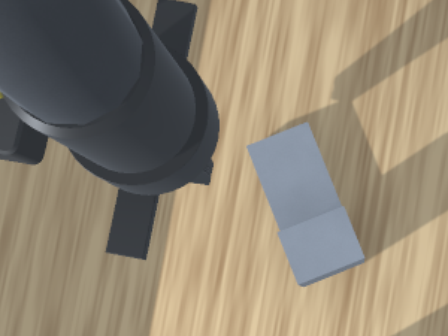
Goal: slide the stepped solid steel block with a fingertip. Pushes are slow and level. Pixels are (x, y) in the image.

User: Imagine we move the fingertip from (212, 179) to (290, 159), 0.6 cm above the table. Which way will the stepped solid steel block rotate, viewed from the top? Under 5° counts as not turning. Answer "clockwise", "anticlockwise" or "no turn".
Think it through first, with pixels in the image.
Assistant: In the image, it goes mostly right.
The center of mass is at (313, 224).
The push's line passes above the center of mass.
Pushing right, above the center of mass, turns it clockwise.
Answer: clockwise
